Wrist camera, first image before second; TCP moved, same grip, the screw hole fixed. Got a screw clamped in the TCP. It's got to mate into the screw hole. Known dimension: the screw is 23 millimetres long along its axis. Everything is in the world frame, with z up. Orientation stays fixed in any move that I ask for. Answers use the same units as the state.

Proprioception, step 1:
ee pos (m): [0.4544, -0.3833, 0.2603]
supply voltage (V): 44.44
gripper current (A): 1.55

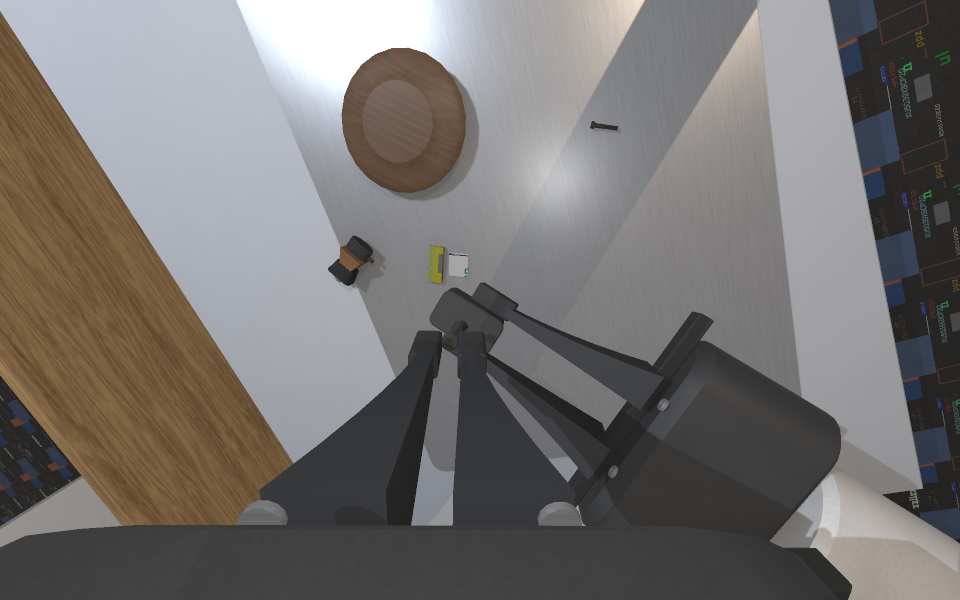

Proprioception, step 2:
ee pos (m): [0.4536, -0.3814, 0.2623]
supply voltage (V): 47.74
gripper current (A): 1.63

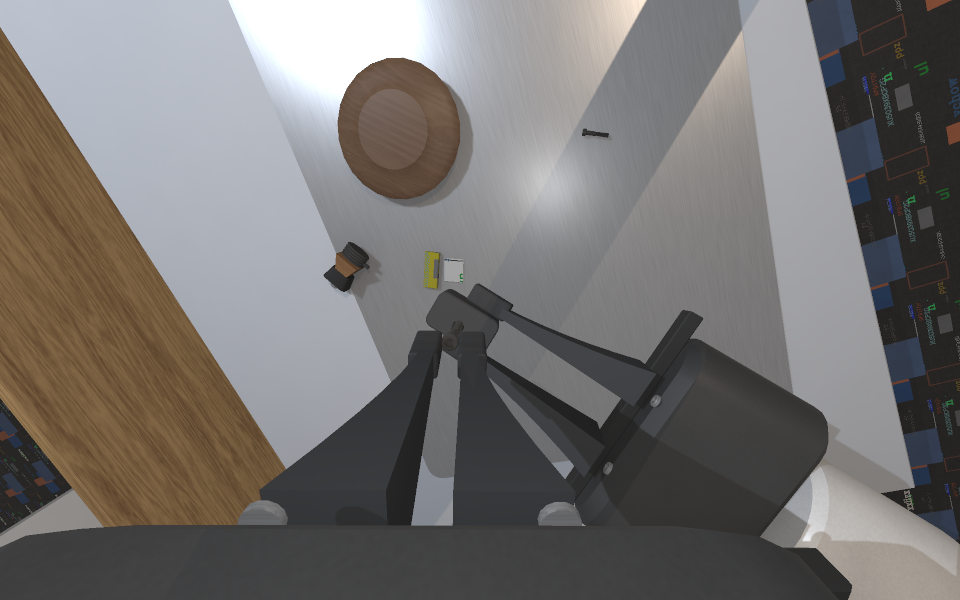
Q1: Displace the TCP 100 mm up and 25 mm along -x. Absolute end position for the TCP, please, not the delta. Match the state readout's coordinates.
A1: [0.4286, -0.3814, 0.3623]

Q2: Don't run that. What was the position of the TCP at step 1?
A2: [0.4544, -0.3833, 0.2603]
